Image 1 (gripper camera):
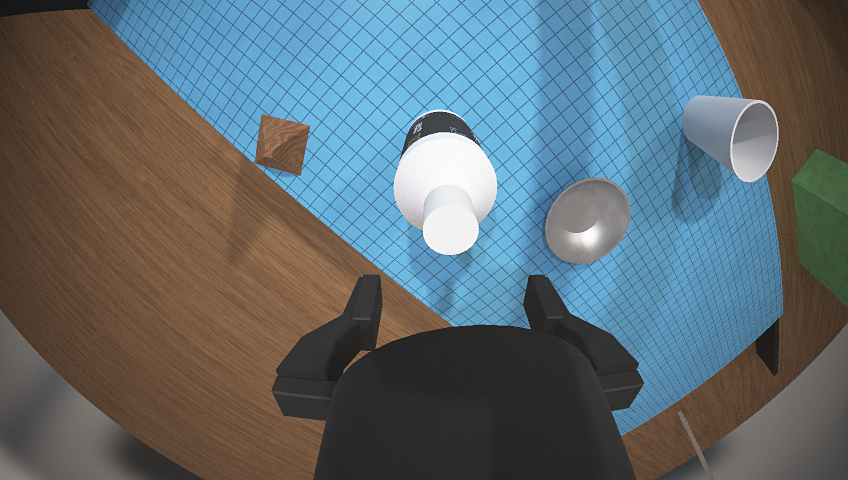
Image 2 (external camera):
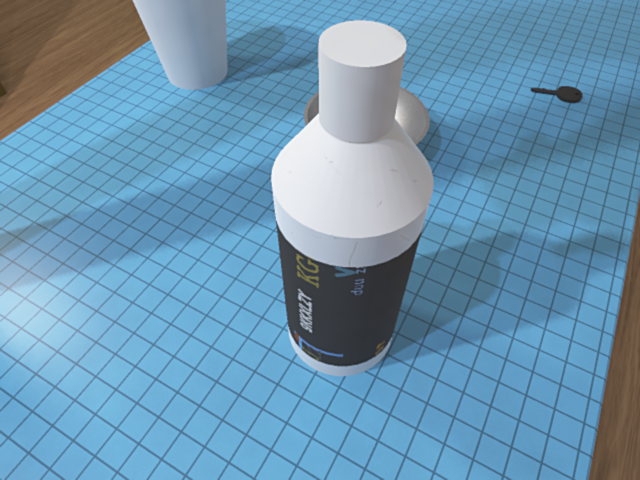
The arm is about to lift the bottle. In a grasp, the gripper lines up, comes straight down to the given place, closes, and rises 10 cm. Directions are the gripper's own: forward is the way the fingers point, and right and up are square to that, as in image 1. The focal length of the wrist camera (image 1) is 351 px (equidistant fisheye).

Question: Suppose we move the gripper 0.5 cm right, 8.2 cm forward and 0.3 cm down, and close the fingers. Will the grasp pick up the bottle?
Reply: Yes

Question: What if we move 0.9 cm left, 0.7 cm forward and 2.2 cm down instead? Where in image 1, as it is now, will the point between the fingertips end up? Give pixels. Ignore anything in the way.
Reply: (429, 323)

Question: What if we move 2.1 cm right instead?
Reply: (510, 290)
